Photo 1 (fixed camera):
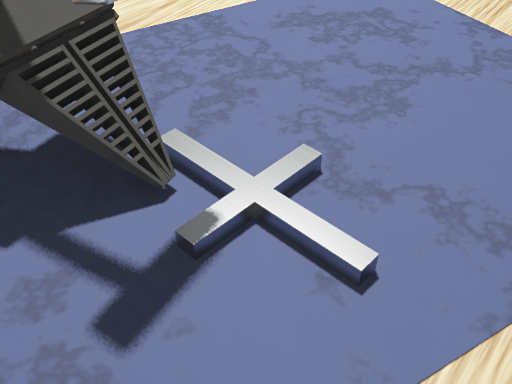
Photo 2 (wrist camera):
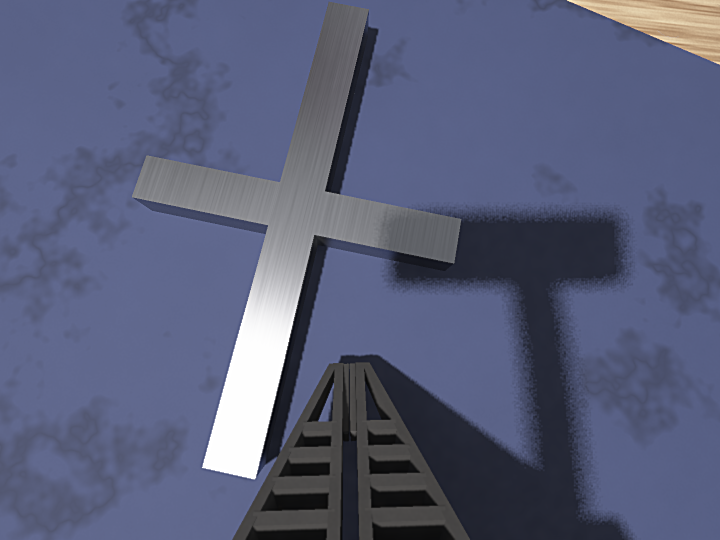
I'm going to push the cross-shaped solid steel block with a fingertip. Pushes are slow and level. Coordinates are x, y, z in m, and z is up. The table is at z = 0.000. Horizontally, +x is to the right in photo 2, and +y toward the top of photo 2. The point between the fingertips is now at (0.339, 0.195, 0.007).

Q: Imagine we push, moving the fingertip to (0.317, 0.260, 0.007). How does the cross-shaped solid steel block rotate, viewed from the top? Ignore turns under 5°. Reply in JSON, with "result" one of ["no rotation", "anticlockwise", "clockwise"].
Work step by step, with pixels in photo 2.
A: The push goes from (349, 367) to (283, 169).
In photo 2, it goes mostly up.
The center of mass is at (299, 214).
The push's line passes through the center of mass.
Pushing up, through the center of mass, slides it with almost no turn.
Answer: {"result": "no rotation"}

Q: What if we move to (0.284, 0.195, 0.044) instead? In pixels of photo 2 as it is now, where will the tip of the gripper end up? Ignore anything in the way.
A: (73, 378)

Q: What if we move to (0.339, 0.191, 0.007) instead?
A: (349, 381)
